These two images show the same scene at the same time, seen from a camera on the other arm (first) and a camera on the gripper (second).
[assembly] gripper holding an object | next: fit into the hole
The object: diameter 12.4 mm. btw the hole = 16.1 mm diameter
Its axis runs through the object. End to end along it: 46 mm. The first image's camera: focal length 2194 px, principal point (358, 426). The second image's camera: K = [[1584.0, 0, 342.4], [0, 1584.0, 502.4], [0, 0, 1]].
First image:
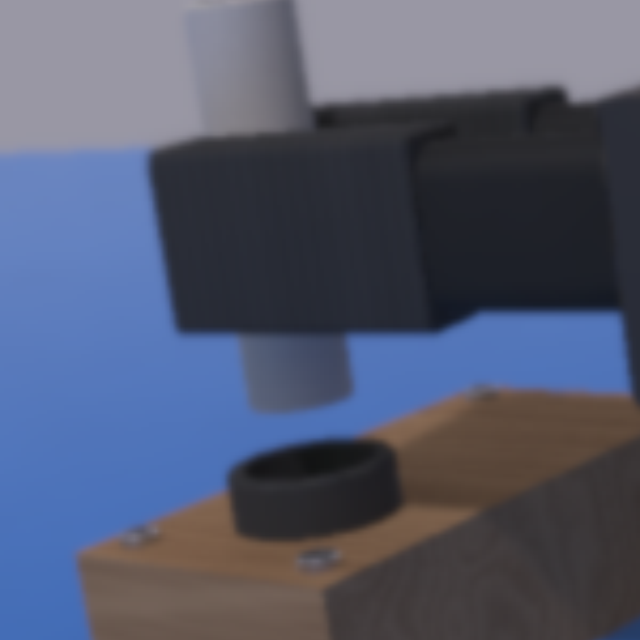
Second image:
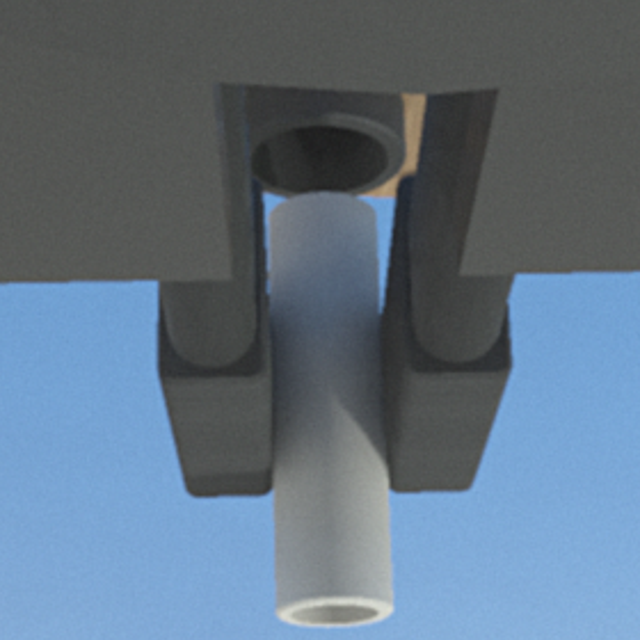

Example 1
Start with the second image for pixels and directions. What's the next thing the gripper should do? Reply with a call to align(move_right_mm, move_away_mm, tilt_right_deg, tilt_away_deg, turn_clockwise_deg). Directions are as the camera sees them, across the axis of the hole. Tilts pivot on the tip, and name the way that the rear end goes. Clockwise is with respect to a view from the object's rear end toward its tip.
align(-0.1, 0.3, 0, 0, 0)
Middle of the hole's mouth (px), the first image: (310, 460)
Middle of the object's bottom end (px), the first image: (302, 399)
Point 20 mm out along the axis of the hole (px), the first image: (283, 292)
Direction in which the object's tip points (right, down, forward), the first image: [0.15, 0.96, 0.24]
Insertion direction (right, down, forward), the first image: [0.15, 0.96, 0.24]
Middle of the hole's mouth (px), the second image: (319, 161)
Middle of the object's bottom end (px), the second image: (322, 218)
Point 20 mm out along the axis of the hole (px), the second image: (324, 321)
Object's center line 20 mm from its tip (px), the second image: (327, 382)
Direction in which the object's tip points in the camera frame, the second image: [-0.03, -0.96, 0.29]
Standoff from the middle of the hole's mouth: 7.4 mm
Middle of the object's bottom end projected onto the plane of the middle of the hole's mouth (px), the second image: (320, 160)
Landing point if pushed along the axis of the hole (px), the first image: (311, 460)
